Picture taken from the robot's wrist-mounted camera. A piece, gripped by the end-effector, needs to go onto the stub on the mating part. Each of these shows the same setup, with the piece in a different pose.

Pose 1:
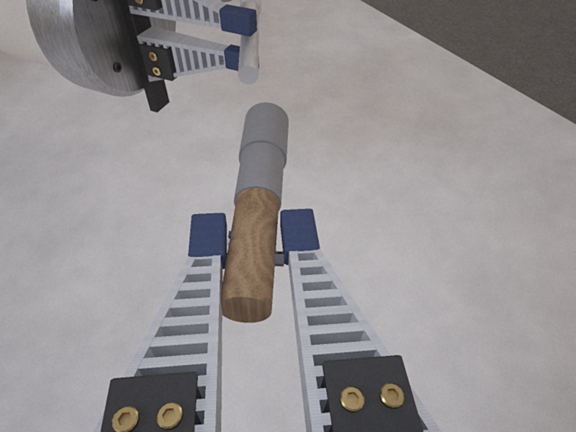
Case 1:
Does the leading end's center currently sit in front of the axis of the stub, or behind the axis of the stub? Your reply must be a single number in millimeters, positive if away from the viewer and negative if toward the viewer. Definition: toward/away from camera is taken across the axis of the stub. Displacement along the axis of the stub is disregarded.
4

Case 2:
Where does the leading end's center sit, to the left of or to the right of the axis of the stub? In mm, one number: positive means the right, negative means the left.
8

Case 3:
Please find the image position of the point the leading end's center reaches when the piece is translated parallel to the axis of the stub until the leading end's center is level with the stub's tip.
(266, 85)

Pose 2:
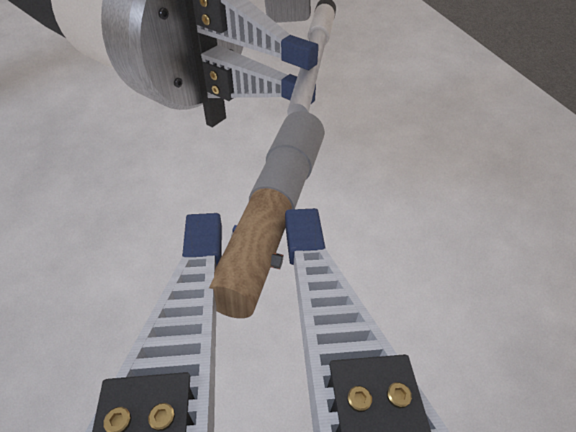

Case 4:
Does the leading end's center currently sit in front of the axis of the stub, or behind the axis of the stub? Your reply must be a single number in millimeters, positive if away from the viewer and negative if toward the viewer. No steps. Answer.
1

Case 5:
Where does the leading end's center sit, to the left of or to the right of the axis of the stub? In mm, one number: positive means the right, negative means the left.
4

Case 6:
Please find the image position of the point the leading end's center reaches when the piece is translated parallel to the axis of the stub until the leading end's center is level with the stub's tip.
(306, 117)

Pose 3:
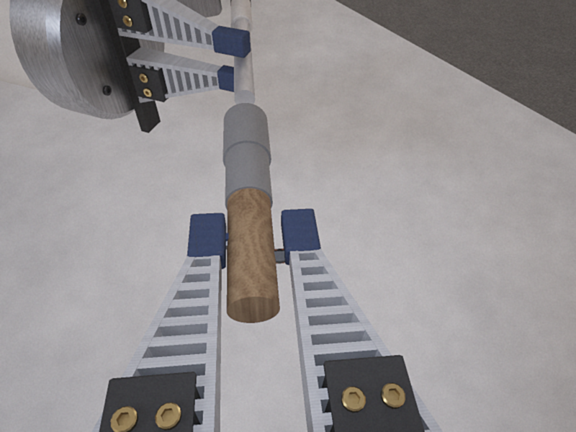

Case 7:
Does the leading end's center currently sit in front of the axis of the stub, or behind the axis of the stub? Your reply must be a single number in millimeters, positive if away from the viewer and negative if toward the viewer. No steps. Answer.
0

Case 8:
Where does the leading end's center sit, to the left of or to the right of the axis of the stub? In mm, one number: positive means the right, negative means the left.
0

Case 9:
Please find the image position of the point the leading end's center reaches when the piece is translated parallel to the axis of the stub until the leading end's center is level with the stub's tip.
(244, 99)

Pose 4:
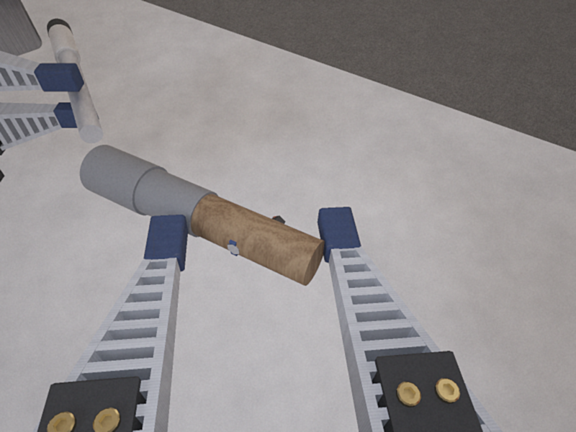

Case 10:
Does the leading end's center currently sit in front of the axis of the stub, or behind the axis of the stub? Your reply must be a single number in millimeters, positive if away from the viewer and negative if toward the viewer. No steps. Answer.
-5

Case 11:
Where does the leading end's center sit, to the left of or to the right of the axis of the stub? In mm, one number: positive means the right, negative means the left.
0

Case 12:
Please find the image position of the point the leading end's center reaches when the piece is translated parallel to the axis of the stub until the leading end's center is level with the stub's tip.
(86, 122)

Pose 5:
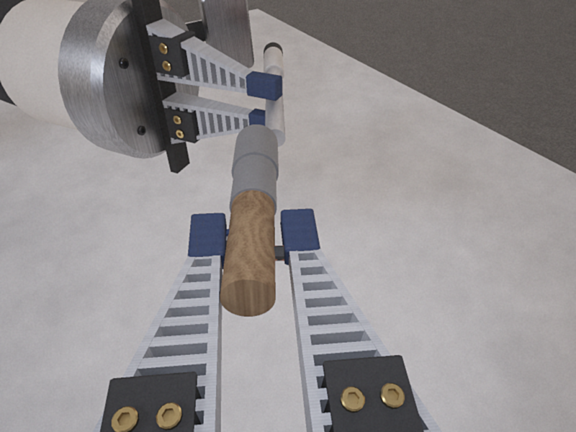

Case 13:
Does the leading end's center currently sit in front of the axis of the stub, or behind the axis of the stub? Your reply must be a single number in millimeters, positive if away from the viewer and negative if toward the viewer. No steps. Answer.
-1

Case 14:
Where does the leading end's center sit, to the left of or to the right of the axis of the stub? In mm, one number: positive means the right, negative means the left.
-7

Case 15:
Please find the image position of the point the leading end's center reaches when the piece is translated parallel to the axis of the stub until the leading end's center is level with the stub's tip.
(257, 136)

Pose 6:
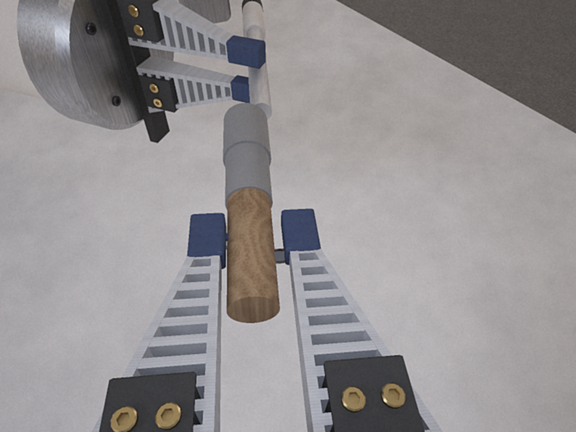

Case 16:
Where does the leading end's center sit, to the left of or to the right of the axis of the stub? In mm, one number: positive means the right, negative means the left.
-6

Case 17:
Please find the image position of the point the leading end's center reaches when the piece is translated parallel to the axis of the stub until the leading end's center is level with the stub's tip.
(245, 113)

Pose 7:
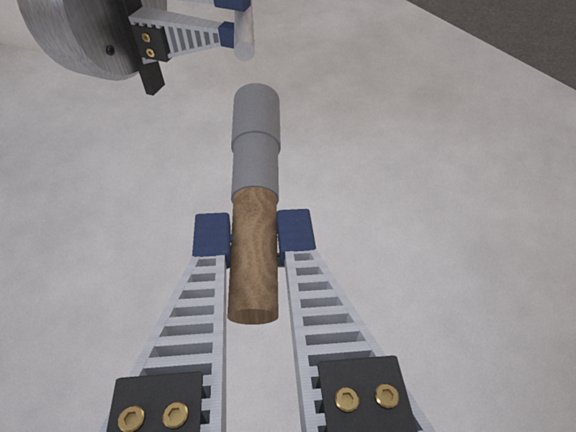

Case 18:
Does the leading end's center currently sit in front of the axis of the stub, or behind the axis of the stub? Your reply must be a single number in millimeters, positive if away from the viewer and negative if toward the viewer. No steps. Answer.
2

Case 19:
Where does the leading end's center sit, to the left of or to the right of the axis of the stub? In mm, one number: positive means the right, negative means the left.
4

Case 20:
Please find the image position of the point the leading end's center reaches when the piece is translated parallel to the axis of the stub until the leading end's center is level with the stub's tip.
(254, 56)

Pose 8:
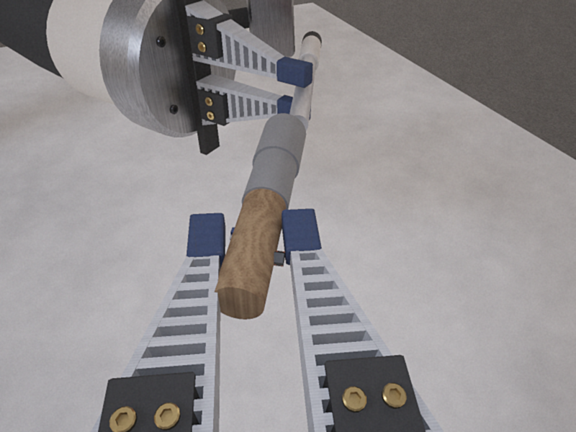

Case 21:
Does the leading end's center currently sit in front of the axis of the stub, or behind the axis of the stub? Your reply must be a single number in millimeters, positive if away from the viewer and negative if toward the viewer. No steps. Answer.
0

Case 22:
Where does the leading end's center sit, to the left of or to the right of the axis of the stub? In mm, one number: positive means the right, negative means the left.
-4

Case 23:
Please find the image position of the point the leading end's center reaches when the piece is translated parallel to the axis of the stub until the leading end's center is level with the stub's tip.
(287, 121)
